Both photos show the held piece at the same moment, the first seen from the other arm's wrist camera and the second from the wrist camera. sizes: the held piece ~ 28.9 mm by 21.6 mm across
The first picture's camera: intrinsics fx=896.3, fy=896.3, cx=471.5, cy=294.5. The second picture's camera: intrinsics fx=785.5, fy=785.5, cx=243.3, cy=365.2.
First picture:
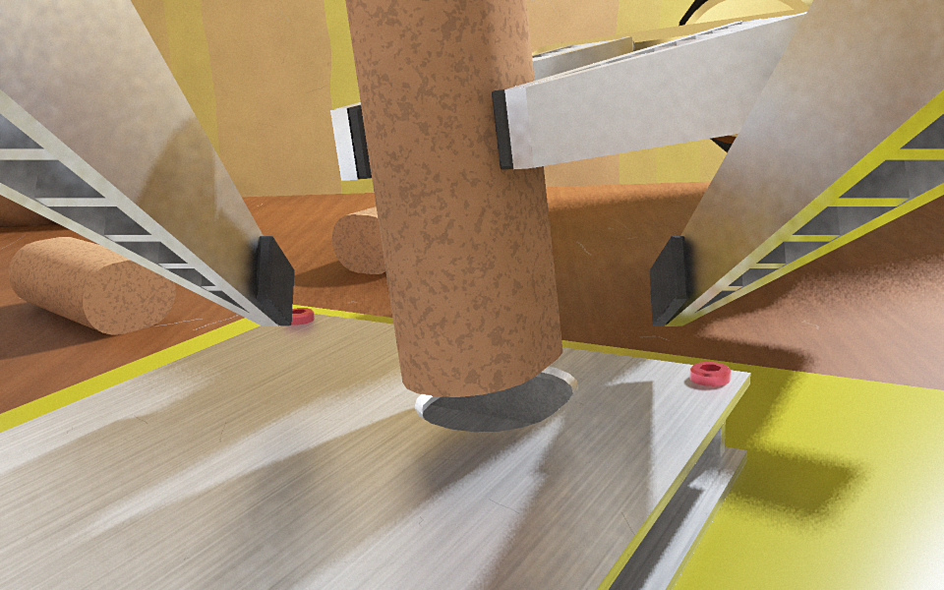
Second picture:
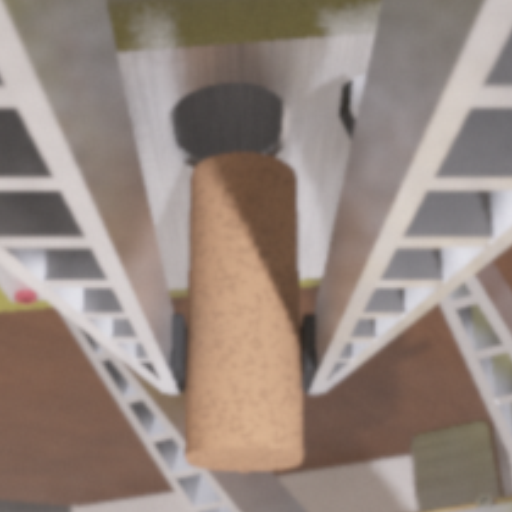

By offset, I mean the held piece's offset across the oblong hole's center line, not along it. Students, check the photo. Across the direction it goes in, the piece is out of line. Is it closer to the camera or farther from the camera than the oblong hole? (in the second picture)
Farther
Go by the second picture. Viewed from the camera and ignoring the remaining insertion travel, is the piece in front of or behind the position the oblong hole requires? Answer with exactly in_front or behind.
behind
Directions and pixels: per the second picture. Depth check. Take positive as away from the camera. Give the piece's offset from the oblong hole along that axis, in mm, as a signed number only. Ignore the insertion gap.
+8.3
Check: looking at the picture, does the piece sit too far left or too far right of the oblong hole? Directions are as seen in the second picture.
Too far right
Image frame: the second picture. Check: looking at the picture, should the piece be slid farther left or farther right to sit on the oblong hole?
Farther left
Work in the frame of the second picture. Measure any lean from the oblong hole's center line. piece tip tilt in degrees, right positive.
5.0
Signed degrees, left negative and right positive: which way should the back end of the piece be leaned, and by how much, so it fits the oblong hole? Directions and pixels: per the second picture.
+5.0°
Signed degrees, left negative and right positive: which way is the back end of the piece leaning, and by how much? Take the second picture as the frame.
-5.0°
